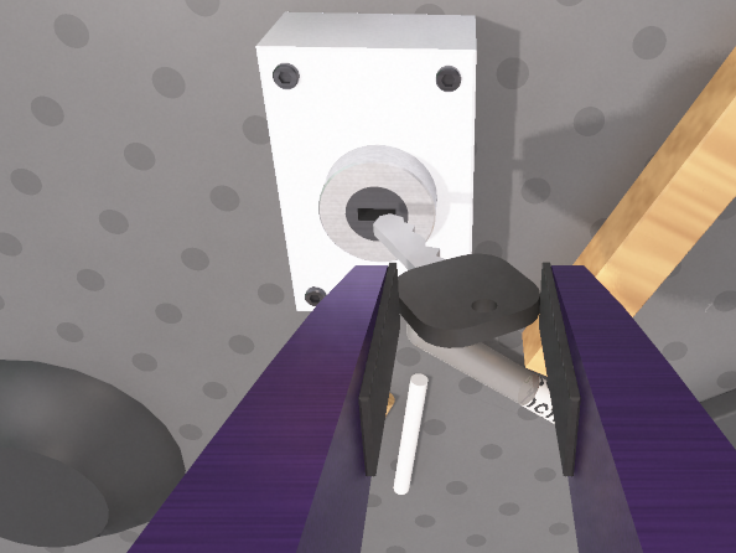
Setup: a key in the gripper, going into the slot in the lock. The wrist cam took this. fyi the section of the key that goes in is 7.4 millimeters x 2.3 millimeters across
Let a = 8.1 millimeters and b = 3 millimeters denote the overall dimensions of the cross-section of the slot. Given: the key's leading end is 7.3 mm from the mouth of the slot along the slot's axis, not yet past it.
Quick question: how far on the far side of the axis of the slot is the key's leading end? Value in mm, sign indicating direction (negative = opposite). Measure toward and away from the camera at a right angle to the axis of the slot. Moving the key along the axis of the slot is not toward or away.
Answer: -3.6
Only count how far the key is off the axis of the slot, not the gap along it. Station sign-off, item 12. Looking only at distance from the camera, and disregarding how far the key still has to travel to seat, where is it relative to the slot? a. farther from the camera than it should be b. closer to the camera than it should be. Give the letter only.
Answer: b
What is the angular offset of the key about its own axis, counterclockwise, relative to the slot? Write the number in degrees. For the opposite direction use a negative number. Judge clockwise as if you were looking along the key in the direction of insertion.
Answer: 1
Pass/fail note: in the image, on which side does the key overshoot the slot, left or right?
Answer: Right
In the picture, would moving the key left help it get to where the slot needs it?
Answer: Yes
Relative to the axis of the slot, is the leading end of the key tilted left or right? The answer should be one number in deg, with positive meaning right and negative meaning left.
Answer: -26
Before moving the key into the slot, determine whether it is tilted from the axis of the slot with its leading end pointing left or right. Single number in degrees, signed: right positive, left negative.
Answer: -26
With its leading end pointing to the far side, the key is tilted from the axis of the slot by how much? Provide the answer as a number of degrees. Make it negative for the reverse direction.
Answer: 14
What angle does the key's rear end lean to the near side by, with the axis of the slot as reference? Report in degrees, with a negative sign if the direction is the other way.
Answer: 14
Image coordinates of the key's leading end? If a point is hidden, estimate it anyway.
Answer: (385,220)
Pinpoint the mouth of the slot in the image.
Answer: (376,214)
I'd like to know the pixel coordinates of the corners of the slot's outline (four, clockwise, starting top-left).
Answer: (357,208), (395,208), (396,220), (358,220)
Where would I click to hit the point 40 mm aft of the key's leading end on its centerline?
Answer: (481,312)
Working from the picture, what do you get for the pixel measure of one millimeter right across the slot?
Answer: 4.7
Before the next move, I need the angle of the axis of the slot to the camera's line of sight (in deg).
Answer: 31 degrees
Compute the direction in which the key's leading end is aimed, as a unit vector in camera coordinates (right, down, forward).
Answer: [-0.47, -0.41, 0.78]
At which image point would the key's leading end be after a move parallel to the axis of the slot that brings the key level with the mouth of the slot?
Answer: (388,202)
